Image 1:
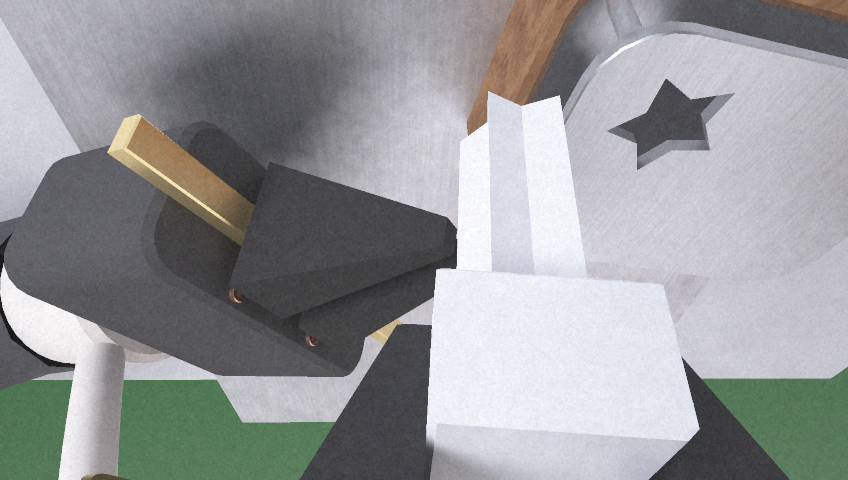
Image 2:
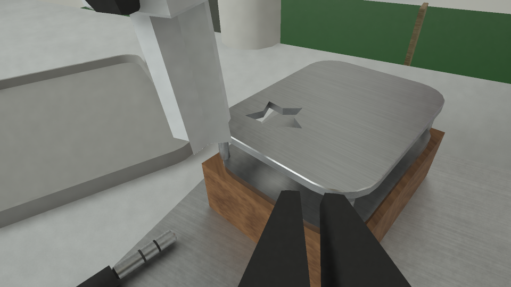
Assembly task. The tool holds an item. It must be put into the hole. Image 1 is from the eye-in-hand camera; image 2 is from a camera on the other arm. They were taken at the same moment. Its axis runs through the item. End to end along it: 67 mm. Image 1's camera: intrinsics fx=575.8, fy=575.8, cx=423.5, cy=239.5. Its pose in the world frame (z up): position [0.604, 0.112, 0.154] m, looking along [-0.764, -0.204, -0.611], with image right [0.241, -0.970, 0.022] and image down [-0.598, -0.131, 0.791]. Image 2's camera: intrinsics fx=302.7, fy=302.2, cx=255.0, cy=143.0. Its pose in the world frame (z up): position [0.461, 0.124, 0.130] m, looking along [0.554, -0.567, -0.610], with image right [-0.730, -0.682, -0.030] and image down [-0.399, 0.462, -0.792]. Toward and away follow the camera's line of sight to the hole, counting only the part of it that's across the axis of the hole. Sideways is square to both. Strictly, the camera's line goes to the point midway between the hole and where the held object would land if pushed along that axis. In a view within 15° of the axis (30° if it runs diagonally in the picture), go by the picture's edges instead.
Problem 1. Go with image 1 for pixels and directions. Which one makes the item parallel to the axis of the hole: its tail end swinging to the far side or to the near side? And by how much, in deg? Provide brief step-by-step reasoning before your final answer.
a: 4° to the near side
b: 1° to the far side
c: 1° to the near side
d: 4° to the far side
Tip at (515, 127)
50 mm back along its center line: (530, 351)
If it were straight, that would be at (556, 357)
The difference has a component of 11.4 px to the near side
At about 3.37 px/mm, that's 11.4 / 3.37 = 3.4 mm
Its tail end leans asin(3.4 / 50) = 4° that way, so its tip points to the far side
Final answer: d
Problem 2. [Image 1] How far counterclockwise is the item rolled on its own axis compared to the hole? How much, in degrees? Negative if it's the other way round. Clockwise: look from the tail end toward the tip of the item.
+12
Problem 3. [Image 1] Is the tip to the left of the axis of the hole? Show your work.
Tip at (515, 127), hole at (670, 126)
Gap along the axis ≈ 10.6 mm
Pushed straight in, it lands at (509, 94)
Its miss has a component of 143.5 px left
Scale that way ≈ 4.86 px/mm
Offset = 143.5 / 4.86 = 29.5 mm
Final answer: Yes
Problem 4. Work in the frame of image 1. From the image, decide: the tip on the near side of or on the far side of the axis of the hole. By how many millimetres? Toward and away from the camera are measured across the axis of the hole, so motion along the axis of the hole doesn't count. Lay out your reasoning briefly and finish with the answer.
Image 1: tip at (515, 127), hole at (670, 126)
Image 2: tip at (206, 135), hole at (276, 116)
Let g be the gap along the axis, d the offset away from image 1's camera, and s the offset to the right in image 1
s ≈ -29.5 mm
In image 1 it looks -11.9 mm out along the axis: 0.73 g + 0.68 d + 0.1 s = -11.9
In image 2 it looks -24.7 mm across the axis (right is positive): 1.0 d = -24.7
Solving: g = 10.7 mm, d = -24.7 mm
Final answer: Near side, 24.7 mm
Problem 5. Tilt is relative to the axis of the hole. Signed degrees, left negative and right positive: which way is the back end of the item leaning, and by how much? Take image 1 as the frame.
-3°
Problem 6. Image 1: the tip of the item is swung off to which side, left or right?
right
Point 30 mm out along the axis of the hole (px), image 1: (714, 231)
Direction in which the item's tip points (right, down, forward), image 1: [0.06, -0.77, 0.64]
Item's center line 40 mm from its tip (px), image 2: (175, 21)
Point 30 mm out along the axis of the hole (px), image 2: (277, 51)
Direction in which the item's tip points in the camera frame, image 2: [0.10, 0.76, 0.65]
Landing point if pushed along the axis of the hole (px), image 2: (209, 158)
